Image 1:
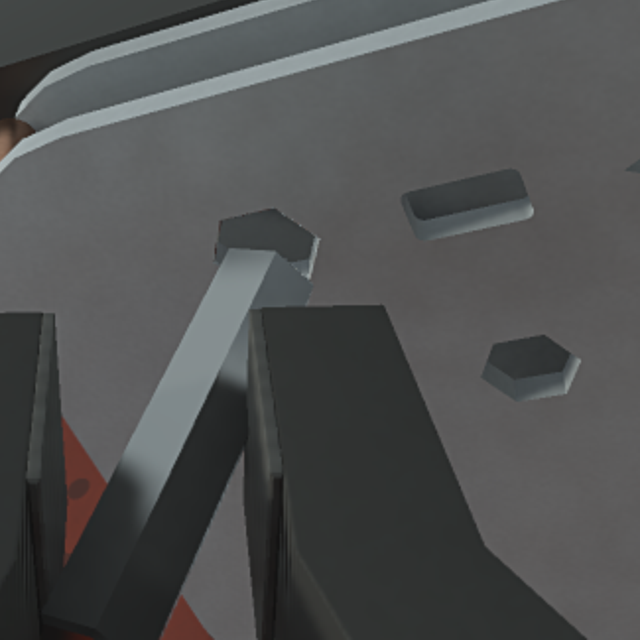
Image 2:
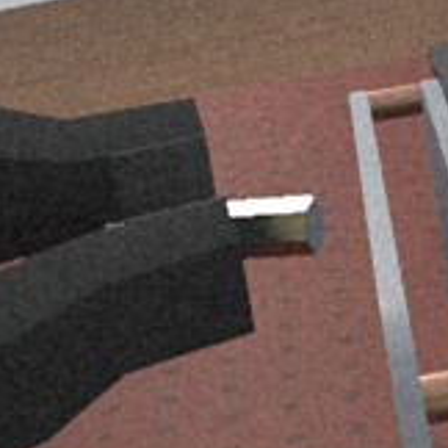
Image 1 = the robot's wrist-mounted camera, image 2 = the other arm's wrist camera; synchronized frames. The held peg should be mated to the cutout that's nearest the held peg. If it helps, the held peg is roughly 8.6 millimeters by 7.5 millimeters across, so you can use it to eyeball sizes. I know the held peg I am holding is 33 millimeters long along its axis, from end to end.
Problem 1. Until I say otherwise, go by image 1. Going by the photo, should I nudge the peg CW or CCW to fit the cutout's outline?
Nudge it 4° CCW.

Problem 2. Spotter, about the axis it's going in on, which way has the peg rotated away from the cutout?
Clockwise

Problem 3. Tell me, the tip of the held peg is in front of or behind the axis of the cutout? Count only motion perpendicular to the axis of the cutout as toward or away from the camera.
in front

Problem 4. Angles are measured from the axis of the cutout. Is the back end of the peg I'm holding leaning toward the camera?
No.

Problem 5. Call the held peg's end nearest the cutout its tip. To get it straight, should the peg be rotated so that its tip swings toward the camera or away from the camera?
Away from the camera

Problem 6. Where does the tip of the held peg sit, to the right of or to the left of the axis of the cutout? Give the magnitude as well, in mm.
0.5 mm right

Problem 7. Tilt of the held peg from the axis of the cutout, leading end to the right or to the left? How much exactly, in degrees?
15 deg right

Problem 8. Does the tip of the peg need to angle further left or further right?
Further left
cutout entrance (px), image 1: (265, 250)
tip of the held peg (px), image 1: (268, 277)
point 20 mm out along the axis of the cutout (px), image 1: (243, 428)
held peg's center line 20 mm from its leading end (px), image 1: (170, 484)
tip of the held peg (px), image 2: (316, 225)
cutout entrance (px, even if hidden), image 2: (372, 232)
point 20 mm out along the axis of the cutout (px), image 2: (240, 254)
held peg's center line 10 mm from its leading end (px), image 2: (253, 229)
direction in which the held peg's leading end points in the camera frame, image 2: [0.96, -0.08, -0.28]
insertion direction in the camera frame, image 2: [0.99, -0.17, 0.01]
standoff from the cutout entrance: 7.8 mm
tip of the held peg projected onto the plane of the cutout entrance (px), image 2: (369, 216)
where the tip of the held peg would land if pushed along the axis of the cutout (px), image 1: (275, 216)

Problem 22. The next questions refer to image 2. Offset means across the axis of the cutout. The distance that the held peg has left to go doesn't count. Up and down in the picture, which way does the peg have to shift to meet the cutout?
Down

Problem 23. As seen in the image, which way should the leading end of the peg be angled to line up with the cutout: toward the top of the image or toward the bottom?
top
